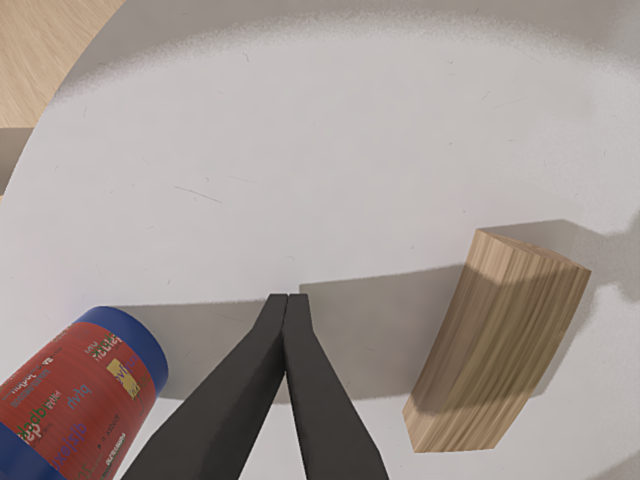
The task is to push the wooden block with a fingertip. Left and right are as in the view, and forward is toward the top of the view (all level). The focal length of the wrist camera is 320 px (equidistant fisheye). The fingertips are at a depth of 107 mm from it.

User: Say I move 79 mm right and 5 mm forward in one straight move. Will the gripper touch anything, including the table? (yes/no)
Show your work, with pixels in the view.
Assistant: Path of the gripper's tip: (289, 316) to (502, 296)
Height above the table: 6 mm to 6 mm
After 51 mm, a finger hits the wooden block at (473, 351).
Answer: yes

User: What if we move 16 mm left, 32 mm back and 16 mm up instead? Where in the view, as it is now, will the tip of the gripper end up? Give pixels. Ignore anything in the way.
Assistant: (244, 412)
